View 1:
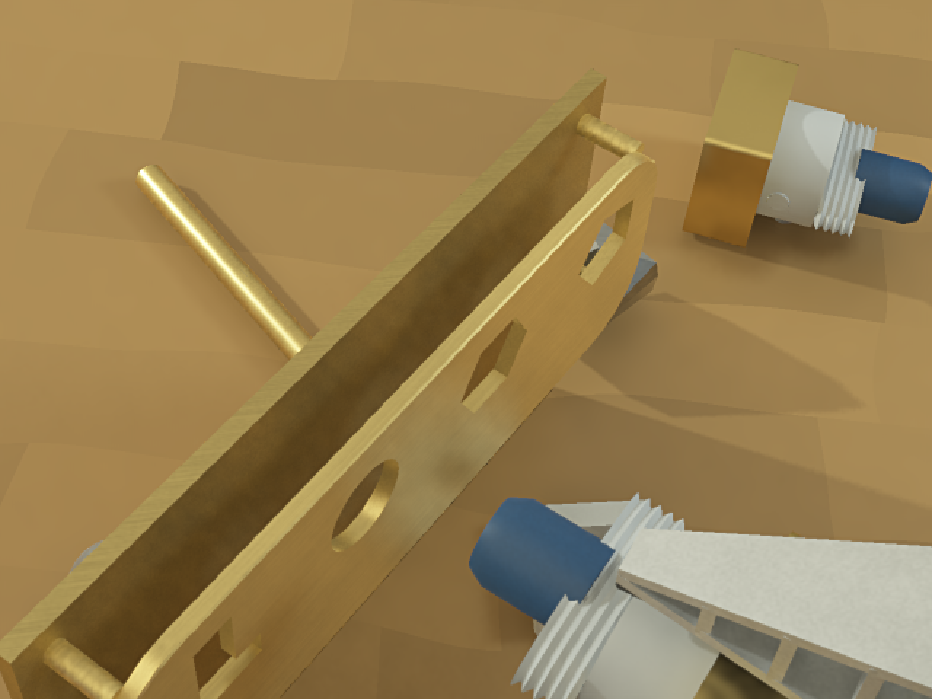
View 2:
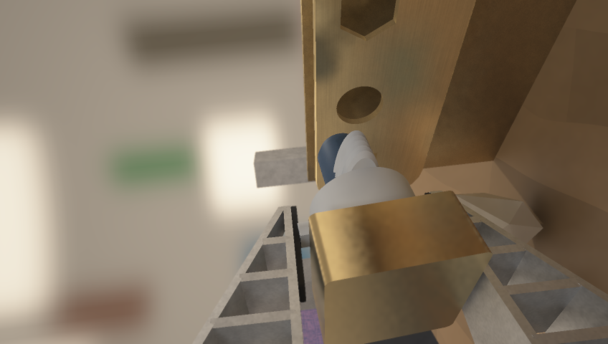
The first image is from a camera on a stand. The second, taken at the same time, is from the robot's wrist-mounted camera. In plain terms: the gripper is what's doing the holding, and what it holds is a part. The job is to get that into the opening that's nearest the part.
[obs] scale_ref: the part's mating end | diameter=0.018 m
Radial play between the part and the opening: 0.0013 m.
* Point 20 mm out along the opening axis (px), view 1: x=450, y=562
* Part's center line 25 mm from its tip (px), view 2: x=357, y=196
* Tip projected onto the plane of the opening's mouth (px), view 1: x=374, y=456
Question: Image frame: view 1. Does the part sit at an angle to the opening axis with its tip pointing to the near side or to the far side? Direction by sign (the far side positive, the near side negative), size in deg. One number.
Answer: -5
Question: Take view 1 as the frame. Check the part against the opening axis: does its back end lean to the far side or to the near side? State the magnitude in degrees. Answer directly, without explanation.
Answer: 5 degrees to the far side
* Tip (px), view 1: x=490, y=532
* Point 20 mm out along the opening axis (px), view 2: x=370, y=137
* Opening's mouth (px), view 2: x=359, y=106
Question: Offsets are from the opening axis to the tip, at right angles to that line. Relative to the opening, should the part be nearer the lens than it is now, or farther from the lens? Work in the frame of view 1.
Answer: Farther
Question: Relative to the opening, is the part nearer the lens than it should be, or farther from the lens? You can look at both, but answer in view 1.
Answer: Nearer
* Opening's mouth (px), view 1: x=365, y=505
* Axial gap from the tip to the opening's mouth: 2.61 cm
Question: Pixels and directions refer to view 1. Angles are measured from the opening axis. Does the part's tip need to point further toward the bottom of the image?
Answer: No
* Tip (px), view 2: x=339, y=148
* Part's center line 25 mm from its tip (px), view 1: x=612, y=606
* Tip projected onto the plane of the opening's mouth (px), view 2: x=328, y=104
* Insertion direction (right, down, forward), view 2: [-0.12, -0.75, 0.66]
